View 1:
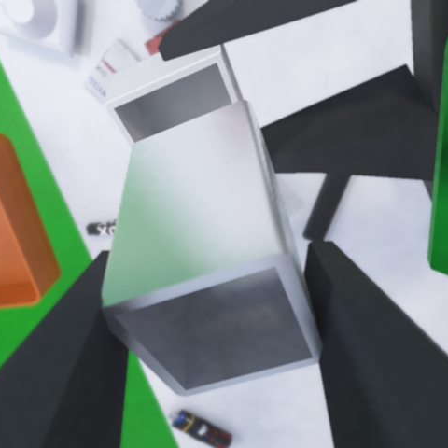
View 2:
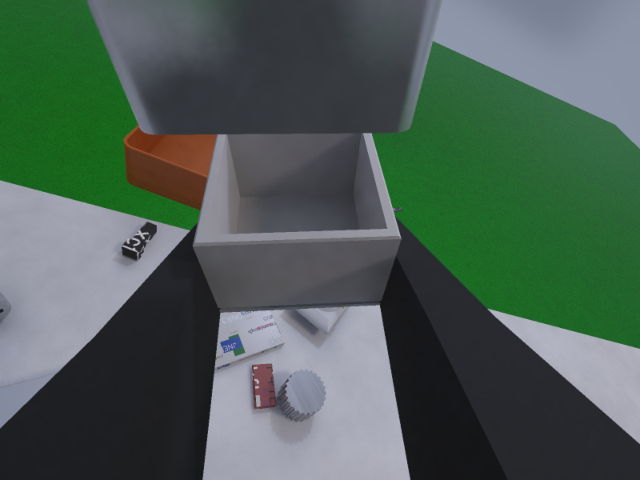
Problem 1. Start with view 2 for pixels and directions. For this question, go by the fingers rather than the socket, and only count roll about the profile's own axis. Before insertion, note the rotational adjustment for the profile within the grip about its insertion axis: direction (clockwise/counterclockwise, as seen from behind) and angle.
Clockwise, 20°
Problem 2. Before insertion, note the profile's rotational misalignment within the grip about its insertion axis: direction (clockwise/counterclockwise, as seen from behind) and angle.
Counterclockwise, 20°
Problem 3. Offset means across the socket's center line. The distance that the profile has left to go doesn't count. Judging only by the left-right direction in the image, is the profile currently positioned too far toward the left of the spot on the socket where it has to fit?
Yes
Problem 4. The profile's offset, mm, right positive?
-2 mm
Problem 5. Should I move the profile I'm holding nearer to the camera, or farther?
I should move it farther.
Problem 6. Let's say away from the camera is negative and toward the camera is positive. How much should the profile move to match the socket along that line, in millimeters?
-6 mm
